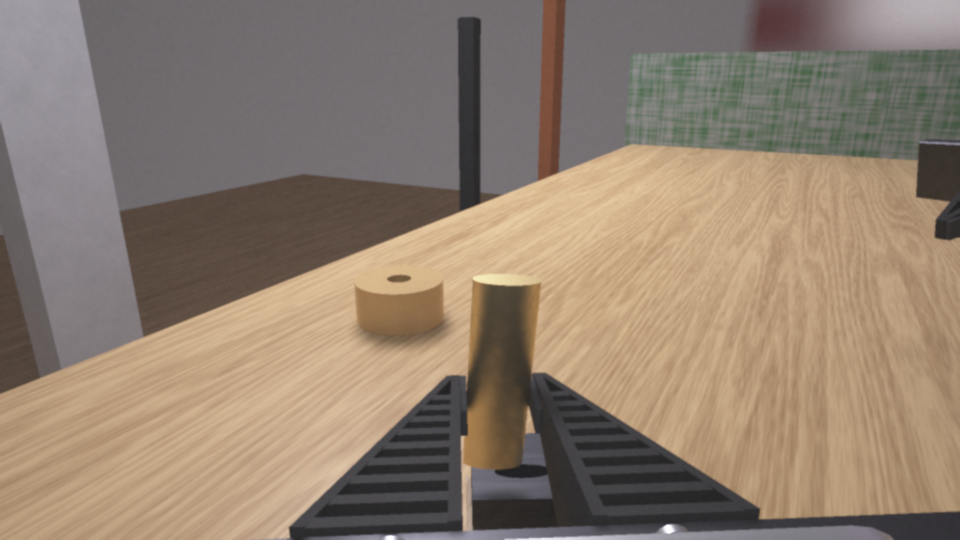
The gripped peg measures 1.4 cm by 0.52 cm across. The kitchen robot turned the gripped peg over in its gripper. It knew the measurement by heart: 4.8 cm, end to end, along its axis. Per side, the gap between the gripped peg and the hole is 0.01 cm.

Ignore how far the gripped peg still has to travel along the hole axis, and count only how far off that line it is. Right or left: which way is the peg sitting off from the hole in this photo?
left

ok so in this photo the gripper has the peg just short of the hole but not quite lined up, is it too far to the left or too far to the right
too far to the left

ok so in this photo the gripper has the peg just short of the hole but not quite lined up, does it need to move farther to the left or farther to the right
farther to the right

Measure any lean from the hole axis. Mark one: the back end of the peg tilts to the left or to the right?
right

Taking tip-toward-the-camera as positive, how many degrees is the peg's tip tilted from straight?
-6 degrees

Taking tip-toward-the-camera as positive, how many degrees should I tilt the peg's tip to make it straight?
6 degrees

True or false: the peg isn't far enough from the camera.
True

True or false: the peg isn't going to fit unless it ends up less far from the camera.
False

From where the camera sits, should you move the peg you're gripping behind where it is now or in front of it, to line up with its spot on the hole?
Behind
